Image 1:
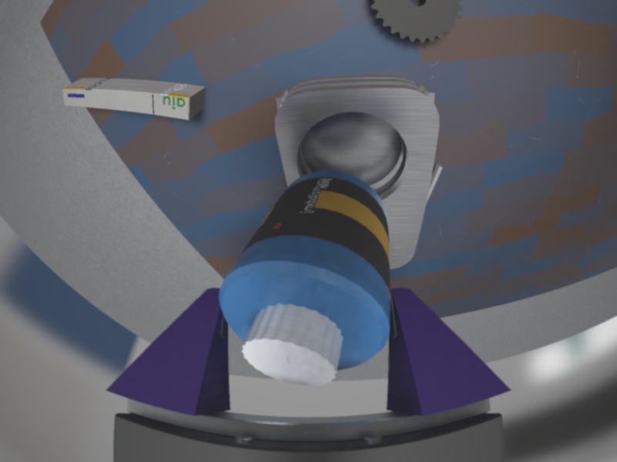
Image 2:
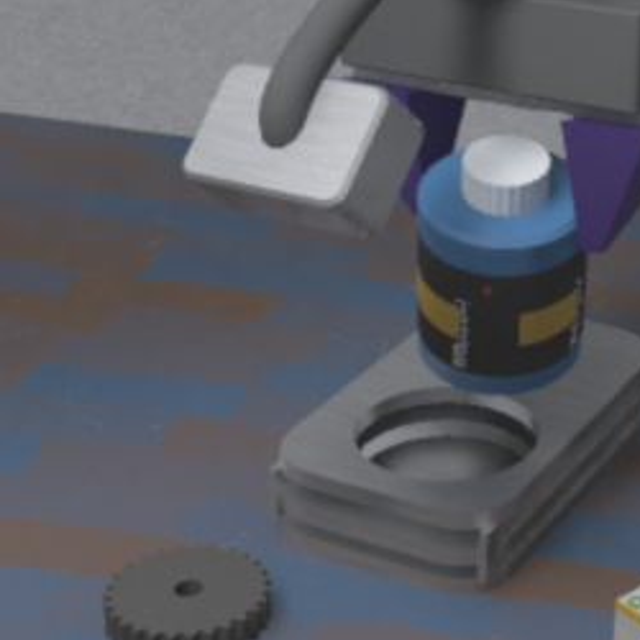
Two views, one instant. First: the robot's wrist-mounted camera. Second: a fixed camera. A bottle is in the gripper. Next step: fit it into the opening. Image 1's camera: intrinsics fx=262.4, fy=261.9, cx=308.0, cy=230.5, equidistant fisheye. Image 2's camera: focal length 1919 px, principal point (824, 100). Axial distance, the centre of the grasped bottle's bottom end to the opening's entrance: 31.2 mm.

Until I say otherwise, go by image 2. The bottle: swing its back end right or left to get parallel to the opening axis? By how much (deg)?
right, 1°
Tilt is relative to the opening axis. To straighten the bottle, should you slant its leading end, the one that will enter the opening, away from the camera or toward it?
toward
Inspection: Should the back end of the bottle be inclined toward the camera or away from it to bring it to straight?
The back end should be inclined 14° away from the camera.
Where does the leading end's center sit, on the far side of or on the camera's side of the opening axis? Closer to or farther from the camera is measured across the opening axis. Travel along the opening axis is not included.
far side
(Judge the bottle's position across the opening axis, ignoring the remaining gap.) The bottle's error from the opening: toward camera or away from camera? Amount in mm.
Away from camera, 6.4 mm.
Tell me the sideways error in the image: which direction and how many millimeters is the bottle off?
Right, 16.7 mm
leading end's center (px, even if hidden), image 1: (331, 221)
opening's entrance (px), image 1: (352, 164)
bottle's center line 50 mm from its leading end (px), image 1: (309, 295)
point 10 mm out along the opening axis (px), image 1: (353, 174)
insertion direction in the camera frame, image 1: [0.10, -0.72, 0.69]
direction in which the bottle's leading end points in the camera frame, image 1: [0.22, -0.55, 0.81]
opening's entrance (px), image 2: (447, 431)
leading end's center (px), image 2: (500, 343)
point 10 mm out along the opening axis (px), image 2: (448, 406)
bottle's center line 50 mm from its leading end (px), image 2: (504, 229)
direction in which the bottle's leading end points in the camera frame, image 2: [-0.12, 0.82, 0.56]
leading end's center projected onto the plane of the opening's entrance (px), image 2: (496, 422)
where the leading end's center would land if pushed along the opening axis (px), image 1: (333, 185)
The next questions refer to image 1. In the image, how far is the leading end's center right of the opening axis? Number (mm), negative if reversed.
-11.1
